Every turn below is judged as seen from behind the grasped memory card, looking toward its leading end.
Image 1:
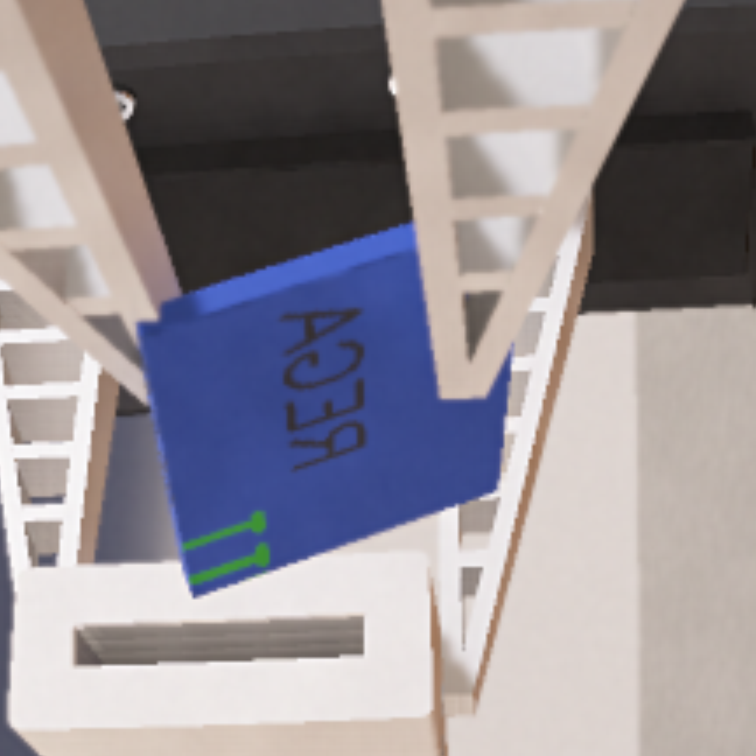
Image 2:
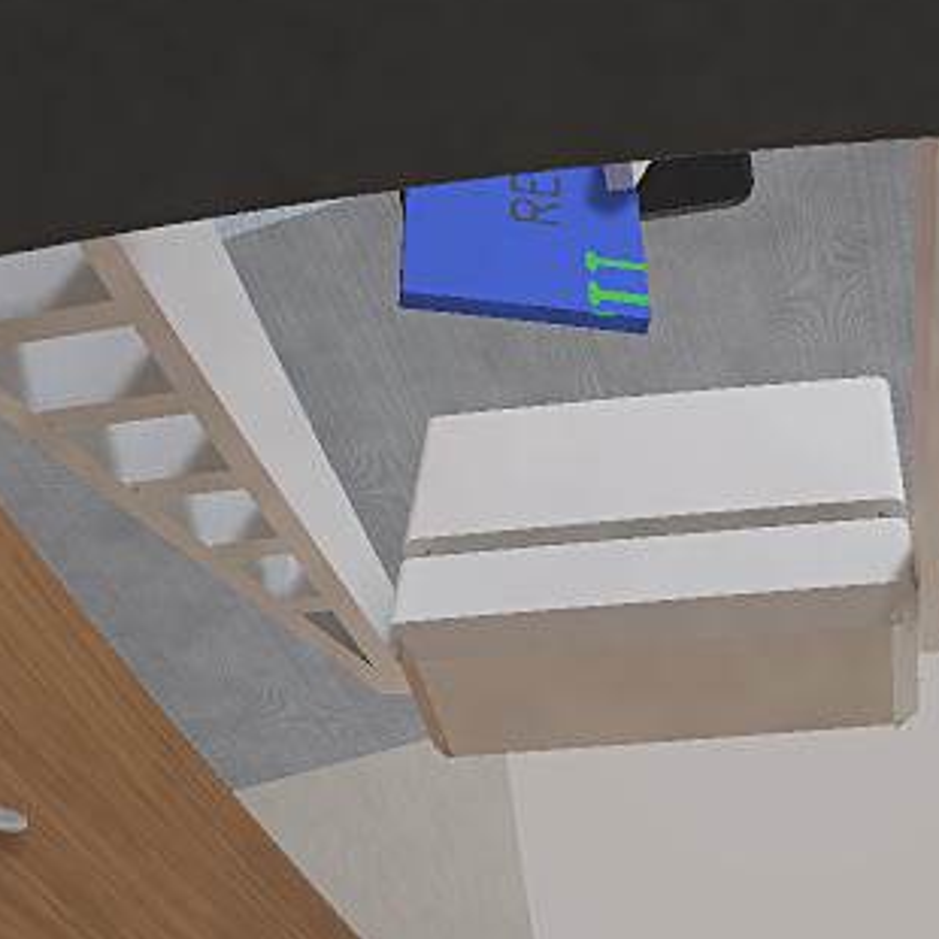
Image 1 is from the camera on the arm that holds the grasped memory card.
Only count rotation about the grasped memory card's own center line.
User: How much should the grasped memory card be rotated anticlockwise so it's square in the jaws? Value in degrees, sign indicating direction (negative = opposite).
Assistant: -22
